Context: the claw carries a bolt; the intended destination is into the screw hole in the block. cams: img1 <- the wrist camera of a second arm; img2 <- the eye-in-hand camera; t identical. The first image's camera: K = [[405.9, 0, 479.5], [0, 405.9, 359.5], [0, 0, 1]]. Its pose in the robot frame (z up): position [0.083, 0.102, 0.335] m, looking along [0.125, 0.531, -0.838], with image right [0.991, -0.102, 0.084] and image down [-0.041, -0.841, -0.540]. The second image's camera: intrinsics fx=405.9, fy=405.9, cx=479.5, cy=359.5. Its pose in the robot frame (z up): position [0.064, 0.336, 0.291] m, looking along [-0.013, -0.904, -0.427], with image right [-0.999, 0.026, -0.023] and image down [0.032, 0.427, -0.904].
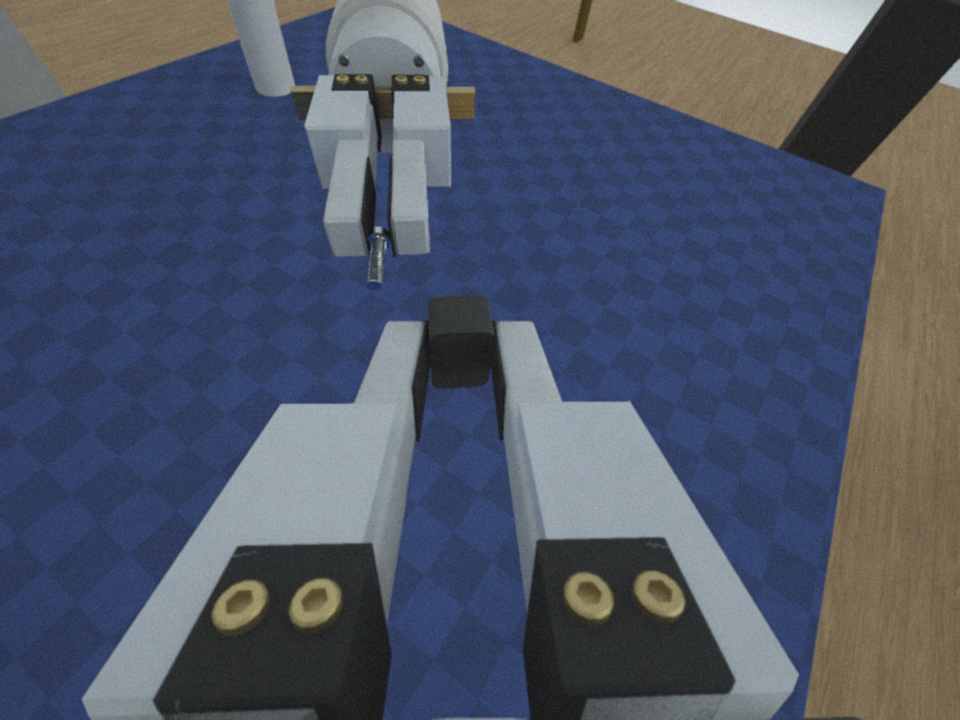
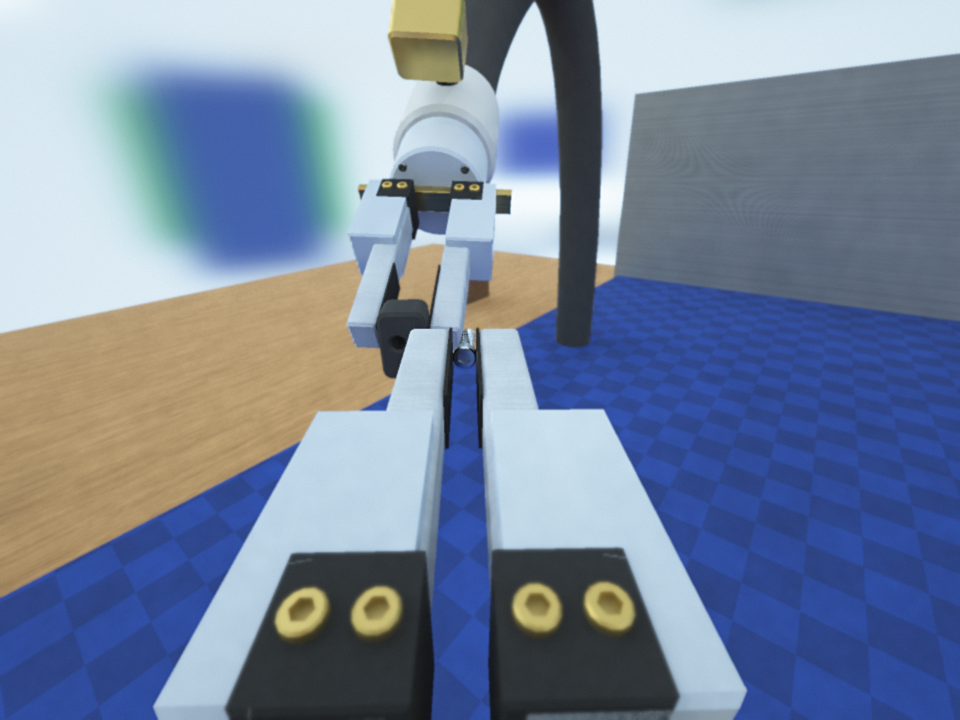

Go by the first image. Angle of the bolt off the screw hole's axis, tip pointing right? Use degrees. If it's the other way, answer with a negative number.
-3
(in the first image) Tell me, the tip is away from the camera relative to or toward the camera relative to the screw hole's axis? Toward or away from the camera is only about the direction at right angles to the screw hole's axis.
Toward
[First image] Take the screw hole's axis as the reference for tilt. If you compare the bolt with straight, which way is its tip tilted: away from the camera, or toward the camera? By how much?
Away from the camera, 6 degrees
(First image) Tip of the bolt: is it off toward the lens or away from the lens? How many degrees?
Away from the lens, 6°
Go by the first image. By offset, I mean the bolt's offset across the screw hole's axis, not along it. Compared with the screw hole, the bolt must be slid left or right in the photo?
Right
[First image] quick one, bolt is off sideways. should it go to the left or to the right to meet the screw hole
to the right
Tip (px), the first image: [374, 285]
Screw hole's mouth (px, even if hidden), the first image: [463, 320]
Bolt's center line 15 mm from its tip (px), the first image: [378, 251]
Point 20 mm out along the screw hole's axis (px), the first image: [458, 278]
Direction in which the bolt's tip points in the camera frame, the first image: [0.04, 0.87, -0.49]
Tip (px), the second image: [468, 334]
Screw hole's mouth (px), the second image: [397, 344]
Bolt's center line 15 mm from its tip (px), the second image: [465, 349]
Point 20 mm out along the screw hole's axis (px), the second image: [389, 368]
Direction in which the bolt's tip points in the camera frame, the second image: [0.03, -0.38, 0.92]
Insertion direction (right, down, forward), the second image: [-0.03, -0.47, 0.88]
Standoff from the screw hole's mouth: 9.5 mm
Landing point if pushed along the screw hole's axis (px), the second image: [468, 324]
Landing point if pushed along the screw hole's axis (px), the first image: [372, 307]
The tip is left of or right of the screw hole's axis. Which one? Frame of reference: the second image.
Right
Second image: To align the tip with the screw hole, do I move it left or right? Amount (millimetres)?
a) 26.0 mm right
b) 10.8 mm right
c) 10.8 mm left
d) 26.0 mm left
d
